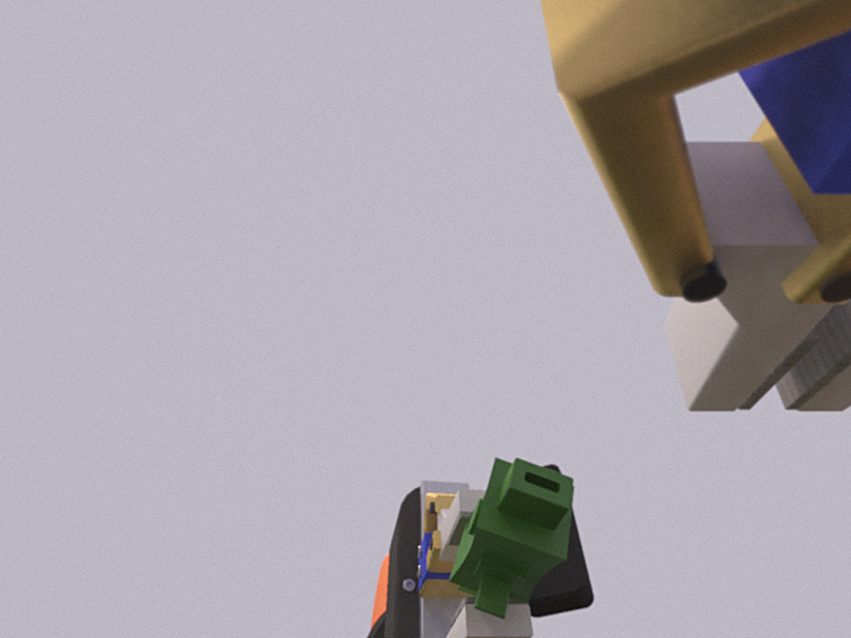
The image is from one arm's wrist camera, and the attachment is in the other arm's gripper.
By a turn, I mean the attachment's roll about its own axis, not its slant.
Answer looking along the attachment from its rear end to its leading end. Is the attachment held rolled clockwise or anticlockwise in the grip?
Anticlockwise
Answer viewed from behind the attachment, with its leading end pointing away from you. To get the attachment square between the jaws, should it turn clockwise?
Yes
